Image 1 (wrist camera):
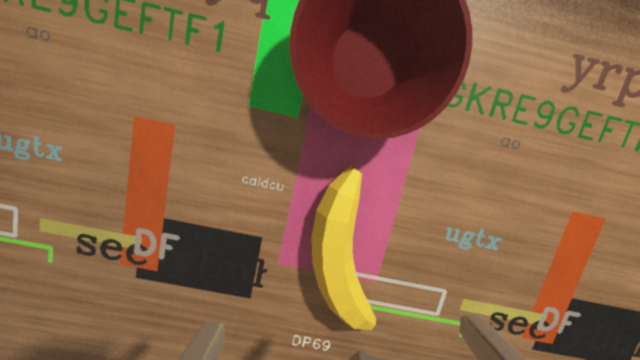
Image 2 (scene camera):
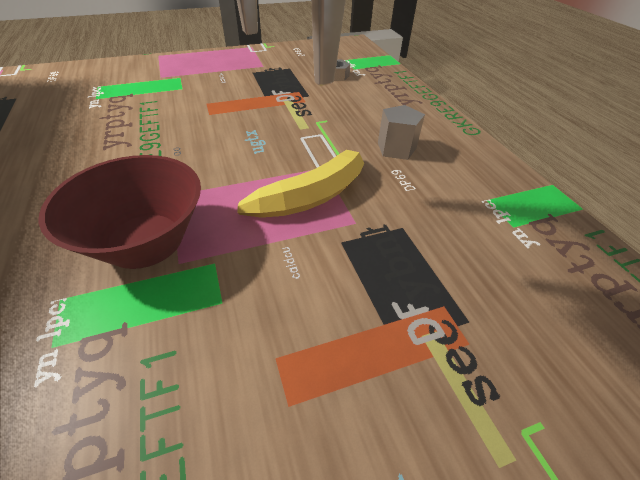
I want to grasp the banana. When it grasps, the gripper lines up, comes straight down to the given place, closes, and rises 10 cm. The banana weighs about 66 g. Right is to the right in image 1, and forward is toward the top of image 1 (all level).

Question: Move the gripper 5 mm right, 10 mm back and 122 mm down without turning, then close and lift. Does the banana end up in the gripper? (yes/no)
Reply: yes

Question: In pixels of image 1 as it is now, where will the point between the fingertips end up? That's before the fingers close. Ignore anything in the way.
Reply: [333, 231]

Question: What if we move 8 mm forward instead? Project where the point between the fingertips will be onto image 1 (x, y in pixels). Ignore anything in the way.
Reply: [343, 306]
